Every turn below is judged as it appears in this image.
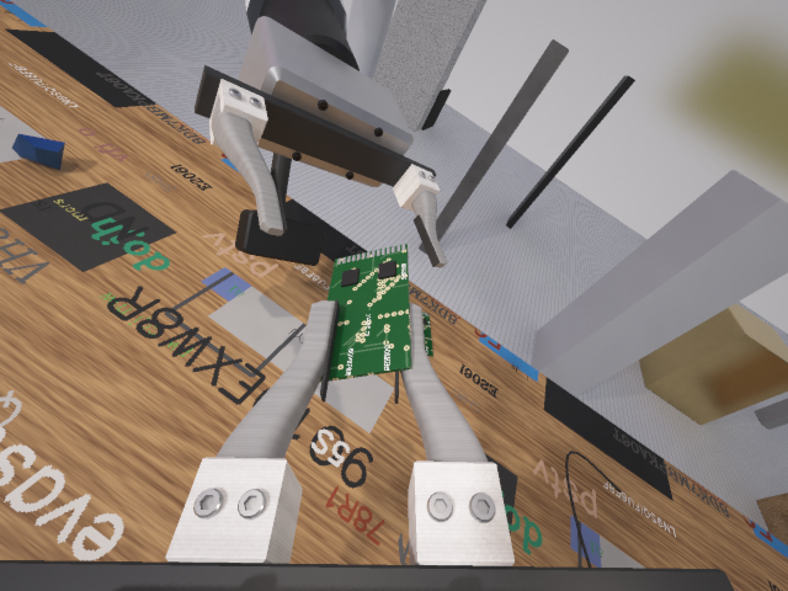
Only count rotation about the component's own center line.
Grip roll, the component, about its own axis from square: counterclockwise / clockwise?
counterclockwise
